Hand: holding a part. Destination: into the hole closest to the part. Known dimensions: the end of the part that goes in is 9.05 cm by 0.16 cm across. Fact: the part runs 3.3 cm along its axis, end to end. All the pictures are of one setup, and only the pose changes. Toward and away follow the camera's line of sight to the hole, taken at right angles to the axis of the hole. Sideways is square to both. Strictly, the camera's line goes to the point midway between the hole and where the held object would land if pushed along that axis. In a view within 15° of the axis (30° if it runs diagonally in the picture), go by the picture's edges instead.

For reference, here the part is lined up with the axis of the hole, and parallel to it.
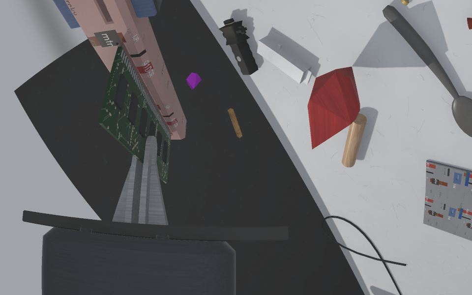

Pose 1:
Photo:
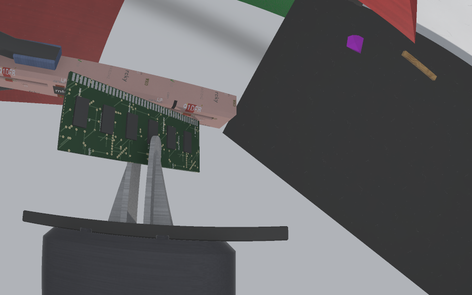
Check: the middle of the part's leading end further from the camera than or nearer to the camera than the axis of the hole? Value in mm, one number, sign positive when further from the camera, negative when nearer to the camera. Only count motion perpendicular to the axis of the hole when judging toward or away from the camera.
-16
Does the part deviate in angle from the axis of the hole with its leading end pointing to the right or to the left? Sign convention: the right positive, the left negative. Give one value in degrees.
-5
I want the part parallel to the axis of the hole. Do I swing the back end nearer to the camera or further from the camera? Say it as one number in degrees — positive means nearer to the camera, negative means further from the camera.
7
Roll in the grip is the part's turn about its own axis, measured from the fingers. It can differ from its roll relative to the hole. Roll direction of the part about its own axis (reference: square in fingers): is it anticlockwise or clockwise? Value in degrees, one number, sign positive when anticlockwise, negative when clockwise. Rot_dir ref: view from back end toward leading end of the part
29
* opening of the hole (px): [140, 103]

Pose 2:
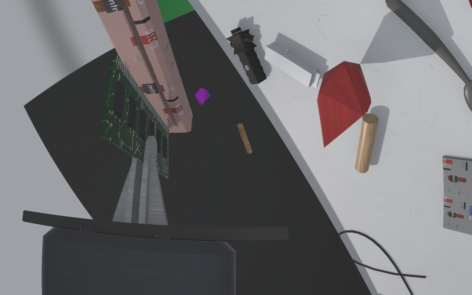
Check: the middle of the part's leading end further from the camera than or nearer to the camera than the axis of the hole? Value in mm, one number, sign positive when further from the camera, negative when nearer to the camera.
8
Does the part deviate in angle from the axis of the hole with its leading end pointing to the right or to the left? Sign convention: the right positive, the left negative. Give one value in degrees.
-8
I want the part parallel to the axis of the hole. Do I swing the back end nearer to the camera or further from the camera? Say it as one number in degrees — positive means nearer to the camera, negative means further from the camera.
9
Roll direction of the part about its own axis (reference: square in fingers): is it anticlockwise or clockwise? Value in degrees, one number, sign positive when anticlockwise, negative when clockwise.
0
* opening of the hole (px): [154, 79]

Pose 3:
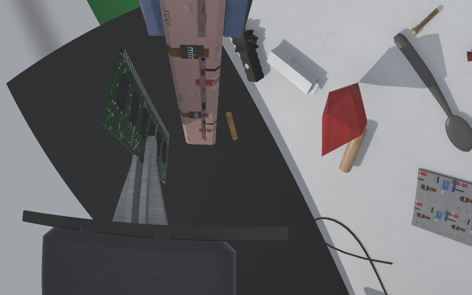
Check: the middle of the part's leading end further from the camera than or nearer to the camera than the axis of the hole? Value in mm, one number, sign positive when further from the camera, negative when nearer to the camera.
-6
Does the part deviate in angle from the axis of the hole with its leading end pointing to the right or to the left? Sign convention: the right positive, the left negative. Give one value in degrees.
0
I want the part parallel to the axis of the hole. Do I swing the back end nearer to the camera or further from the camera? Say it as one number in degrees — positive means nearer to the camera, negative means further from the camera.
0
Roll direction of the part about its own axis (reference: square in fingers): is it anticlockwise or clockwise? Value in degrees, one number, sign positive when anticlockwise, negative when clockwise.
-1
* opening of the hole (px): [203, 109]

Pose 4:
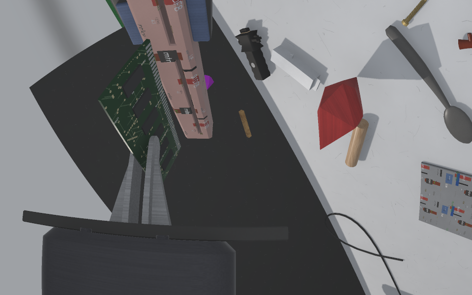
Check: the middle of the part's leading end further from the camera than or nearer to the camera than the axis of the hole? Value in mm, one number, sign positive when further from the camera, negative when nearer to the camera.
-23
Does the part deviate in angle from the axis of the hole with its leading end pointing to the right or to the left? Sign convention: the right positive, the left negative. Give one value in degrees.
21
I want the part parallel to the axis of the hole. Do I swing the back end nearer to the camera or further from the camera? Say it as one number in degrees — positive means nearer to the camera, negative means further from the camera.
-4
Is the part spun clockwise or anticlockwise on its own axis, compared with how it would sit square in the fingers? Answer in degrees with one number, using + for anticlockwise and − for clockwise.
-2
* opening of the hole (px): [191, 105]

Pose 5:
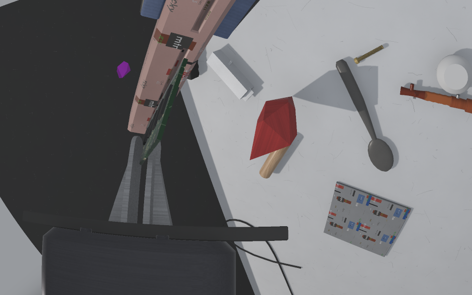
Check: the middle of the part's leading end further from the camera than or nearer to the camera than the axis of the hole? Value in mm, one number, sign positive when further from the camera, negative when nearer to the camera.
-8
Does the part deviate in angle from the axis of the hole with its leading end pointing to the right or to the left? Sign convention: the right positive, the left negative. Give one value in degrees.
10
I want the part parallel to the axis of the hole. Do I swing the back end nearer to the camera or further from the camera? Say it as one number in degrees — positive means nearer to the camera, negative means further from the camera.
4
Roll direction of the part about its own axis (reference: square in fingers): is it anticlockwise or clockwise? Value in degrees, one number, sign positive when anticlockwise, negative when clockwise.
-27
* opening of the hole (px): [161, 99]
